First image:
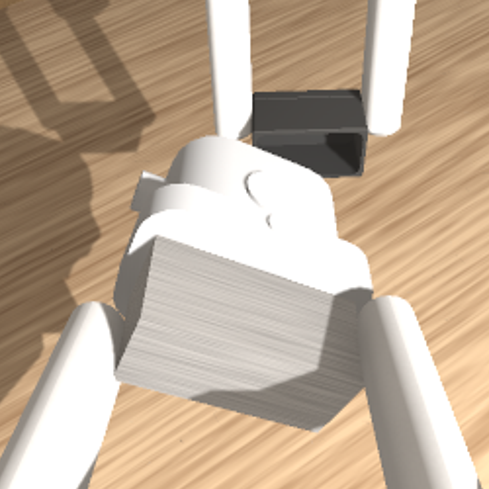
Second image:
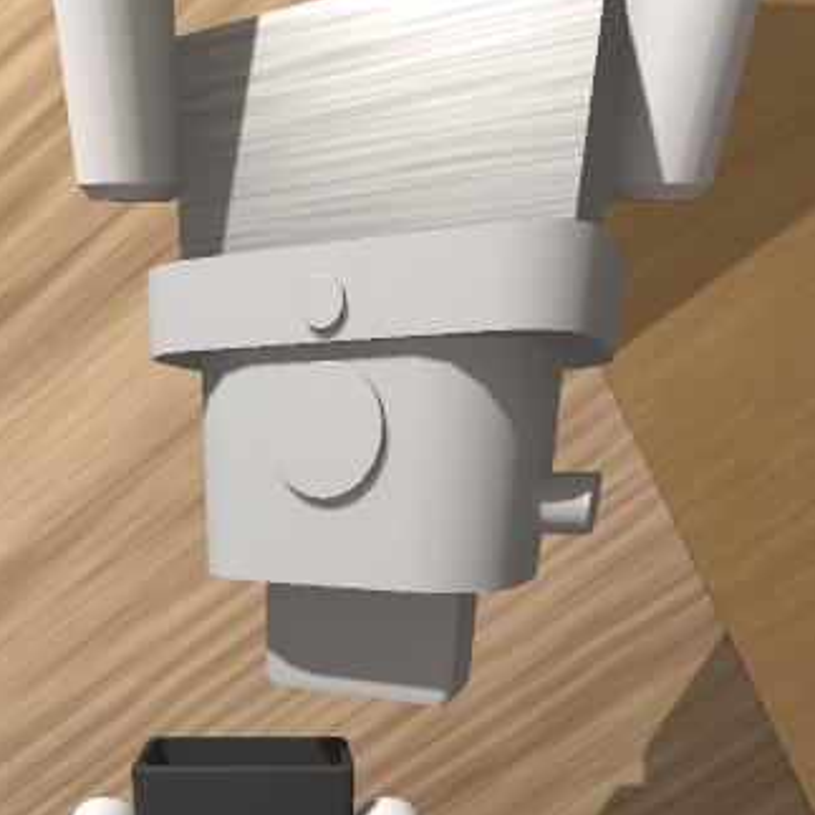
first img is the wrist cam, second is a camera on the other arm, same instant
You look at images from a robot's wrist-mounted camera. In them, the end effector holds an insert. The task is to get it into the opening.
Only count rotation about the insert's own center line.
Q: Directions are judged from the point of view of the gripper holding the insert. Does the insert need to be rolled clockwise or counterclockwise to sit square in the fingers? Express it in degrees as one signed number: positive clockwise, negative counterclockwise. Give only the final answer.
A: -26
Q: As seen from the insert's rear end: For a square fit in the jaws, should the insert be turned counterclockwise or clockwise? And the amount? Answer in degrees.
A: 26° counterclockwise
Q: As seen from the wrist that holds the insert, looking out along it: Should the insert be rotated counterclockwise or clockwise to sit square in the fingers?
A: counterclockwise
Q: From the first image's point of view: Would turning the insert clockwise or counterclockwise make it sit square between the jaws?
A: counterclockwise
